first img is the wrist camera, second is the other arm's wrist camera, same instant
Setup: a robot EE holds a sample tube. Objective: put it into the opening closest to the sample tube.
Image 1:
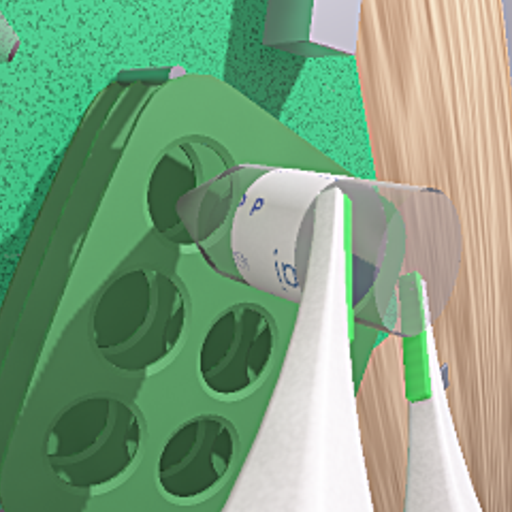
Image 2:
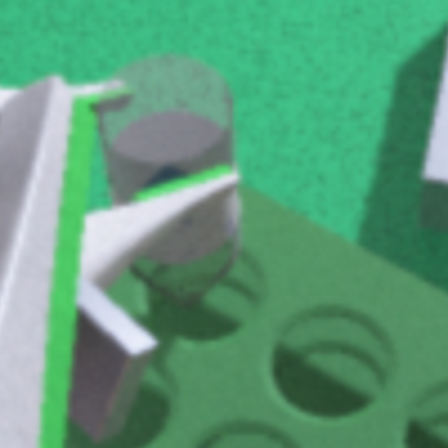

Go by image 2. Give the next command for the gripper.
Move the sample tube 4 mm right and 2 mm to the far side. Then slide it straight in.
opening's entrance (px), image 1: (194, 194)
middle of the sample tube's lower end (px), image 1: (186, 206)
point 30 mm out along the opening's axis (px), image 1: (271, 212)
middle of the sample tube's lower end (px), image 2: (187, 296)
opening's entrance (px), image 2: (202, 289)
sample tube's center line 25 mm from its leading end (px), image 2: (180, 237)
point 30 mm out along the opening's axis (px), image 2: (194, 218)
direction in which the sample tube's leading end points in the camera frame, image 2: [0.01, 0.59, 0.81]
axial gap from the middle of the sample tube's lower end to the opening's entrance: 1 mm
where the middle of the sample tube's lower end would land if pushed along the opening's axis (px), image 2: (187, 298)
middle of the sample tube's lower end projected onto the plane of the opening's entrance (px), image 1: (184, 206)
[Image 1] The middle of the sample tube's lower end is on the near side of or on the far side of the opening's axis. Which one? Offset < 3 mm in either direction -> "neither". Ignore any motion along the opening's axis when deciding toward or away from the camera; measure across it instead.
neither
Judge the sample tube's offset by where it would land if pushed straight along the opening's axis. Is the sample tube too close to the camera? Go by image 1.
Yes.
